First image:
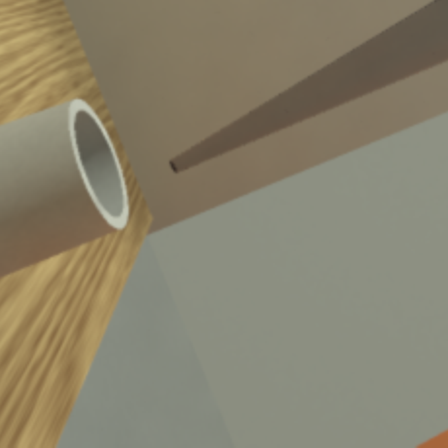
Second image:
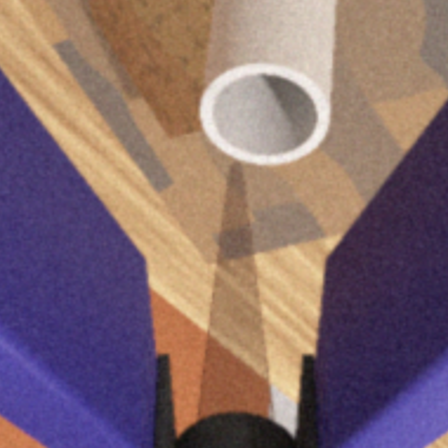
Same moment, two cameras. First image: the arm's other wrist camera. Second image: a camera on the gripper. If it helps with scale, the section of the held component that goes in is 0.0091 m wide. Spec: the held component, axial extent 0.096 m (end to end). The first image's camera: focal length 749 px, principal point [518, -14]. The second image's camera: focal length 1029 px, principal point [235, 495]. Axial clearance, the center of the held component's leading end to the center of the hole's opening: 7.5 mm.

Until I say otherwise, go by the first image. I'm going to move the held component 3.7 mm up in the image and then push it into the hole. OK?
Not yet. Tilt the held component's tail end 6° down in the image and 2° away from the camera, pivoting on its tip. Then make that move, and slide it straight in.
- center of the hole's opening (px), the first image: [100, 163]
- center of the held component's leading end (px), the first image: [173, 166]
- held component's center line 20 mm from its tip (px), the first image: [321, 91]
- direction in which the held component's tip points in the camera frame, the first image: [-0.86, 0.43, -0.26]
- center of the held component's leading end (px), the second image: [235, 168]
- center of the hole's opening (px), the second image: [264, 116]
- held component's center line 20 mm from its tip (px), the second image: [235, 284]
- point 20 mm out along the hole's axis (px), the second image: [253, 236]
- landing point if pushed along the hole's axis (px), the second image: [240, 125]
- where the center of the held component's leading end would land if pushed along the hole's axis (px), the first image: [110, 191]
